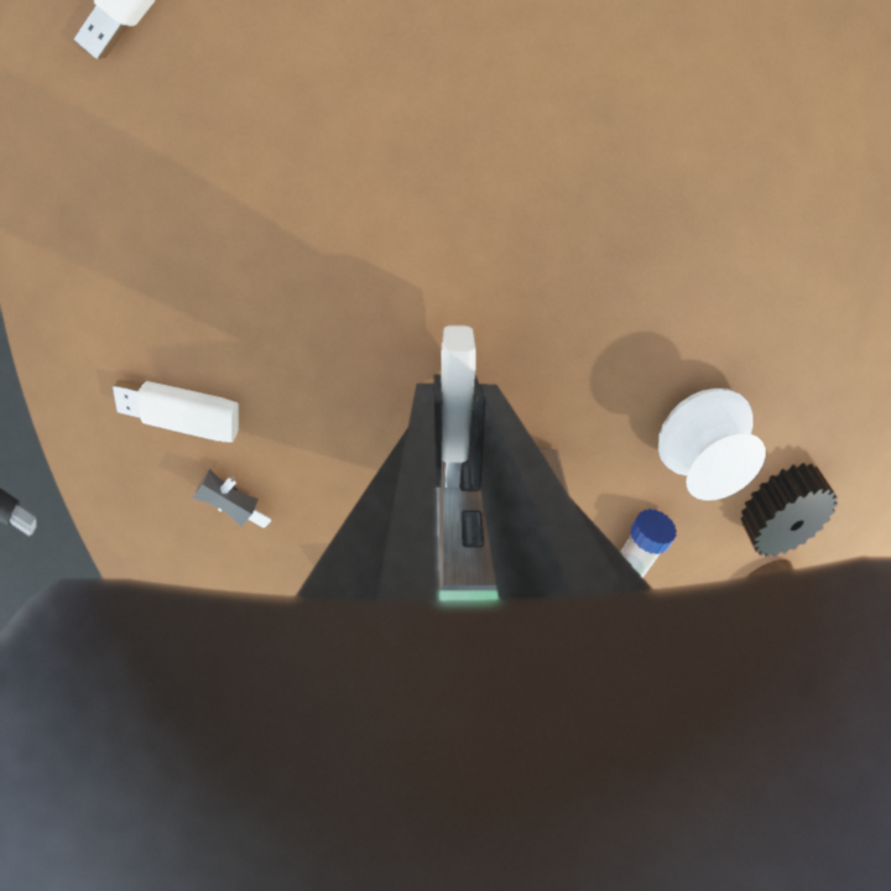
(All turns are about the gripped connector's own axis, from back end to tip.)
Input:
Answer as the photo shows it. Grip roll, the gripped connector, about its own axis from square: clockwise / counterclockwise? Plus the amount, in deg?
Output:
0.0°
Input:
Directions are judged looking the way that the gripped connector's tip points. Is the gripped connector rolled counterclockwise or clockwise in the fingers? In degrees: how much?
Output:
0.0°
